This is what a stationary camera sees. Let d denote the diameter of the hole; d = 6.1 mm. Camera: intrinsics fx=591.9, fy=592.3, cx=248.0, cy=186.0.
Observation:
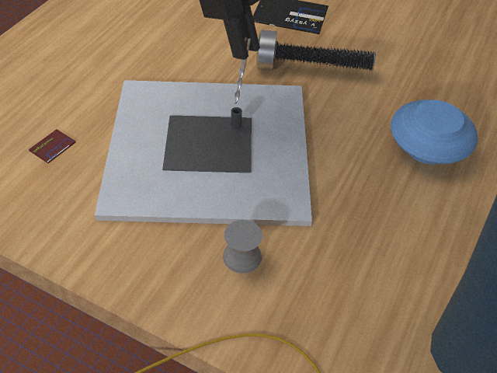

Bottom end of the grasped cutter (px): (235, 102)
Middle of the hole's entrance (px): (236, 110)
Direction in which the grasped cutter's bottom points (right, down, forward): [-0.18, 0.77, 0.61]
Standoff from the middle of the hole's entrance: 7.9 mm
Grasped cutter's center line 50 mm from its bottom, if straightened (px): (236, 55)
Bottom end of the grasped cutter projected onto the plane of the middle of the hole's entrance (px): (235, 109)

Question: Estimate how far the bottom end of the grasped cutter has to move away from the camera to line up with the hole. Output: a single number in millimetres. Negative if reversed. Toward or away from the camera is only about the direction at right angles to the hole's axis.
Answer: -1.6

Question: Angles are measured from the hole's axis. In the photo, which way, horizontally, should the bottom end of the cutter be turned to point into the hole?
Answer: Right

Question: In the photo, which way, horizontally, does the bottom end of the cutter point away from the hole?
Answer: Left

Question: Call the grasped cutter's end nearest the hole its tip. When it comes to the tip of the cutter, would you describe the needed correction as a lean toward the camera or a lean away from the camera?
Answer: Away

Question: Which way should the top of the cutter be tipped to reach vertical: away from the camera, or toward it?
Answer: toward
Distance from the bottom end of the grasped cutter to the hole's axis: 1.9 mm
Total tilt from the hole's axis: 14 degrees
